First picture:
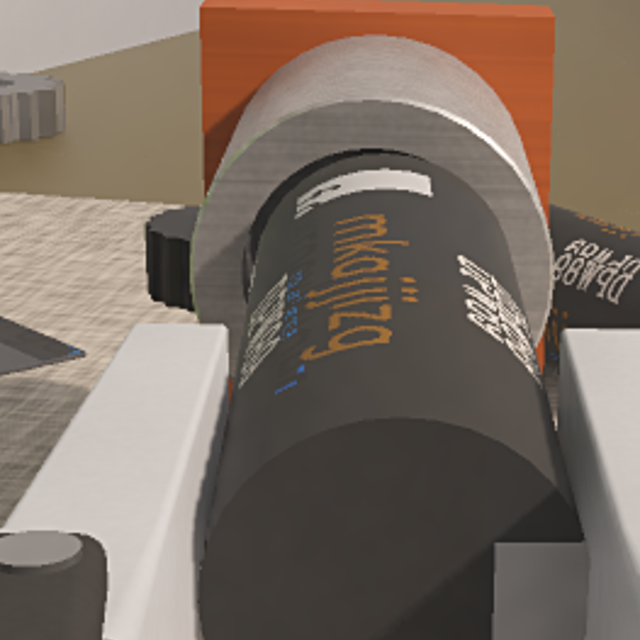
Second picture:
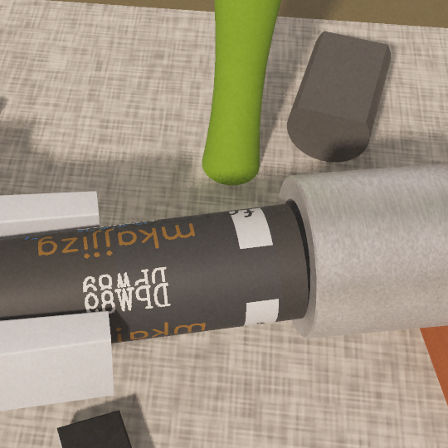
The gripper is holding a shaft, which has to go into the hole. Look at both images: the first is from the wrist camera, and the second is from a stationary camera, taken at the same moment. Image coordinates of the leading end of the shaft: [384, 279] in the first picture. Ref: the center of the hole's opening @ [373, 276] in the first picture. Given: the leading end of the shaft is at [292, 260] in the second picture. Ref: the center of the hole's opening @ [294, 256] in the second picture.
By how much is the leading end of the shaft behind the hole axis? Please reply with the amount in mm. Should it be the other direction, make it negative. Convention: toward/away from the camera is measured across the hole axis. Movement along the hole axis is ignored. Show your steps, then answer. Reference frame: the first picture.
The first picture: tip at [384, 279], hole at [373, 276]
The second picture: tip at [292, 260], hole at [294, 256]
Let g be the gap along the axis, d the offset away from the first picture's camera, and s the offset to the right in the first picture
s ≈ 1.1 mm
In the first picture it looks 0.2 mm out along the axis: 0.26 g + 0.96 d - 0.01 s = 0.2
In the second picture it looks 0.6 mm out along the axis: 0.97 g + 0.19 d - 0.13 s = 0.6
Solving: g = 0.8 mm, d = 0.0 mm
So: 0.0

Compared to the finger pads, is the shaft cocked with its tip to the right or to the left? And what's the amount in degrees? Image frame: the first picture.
1° left

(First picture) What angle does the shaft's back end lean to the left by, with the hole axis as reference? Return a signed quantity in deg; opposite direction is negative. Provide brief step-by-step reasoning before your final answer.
Tip at [384, 279]
50 mm back along its center line: [393, 480]
If it were straight, that would be at [379, 456]
The difference has a component of 14.9 px to the right
At about 13.45 px/mm, that's 14.9 / 13.45 = 1.1 mm
Its back end leans asin(1.1 / 50) = 1° that way, so its tip points to the left
So: -1

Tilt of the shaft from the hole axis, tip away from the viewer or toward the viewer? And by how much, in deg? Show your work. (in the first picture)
If it were straight, the shaft would be seen about 15° from end-on
It's seen about 18° from end-on
Its back end leans 18 - 15 = 3° away from the viewer, so its tip points toward the viewer
So: 3° toward
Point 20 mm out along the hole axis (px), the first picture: [370, 335]
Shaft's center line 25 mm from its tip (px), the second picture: [182, 275]
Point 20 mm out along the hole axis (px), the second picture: [206, 264]
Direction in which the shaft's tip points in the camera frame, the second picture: [0.99, -0.12, 0.05]
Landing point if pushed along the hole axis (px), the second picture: [296, 260]
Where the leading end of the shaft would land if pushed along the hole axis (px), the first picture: [384, 277]
